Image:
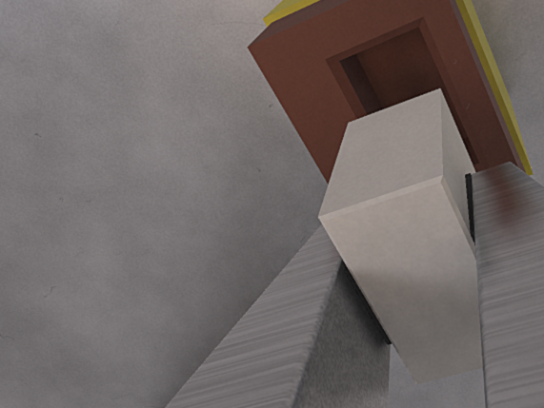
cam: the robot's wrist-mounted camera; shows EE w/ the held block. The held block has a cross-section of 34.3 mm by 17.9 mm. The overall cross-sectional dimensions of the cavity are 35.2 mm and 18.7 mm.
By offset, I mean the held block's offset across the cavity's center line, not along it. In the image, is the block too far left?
No
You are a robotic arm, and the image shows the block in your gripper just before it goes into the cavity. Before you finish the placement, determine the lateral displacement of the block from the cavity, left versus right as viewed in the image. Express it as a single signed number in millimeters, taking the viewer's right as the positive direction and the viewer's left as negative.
+4 mm
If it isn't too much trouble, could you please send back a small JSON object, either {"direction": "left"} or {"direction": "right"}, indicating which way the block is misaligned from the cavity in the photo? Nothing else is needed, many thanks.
{"direction": "right"}
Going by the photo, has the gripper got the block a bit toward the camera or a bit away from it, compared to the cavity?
A bit away from the camera, 4 mm.
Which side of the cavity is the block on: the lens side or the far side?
the far side
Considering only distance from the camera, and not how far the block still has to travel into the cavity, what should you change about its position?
Move it closer to the camera
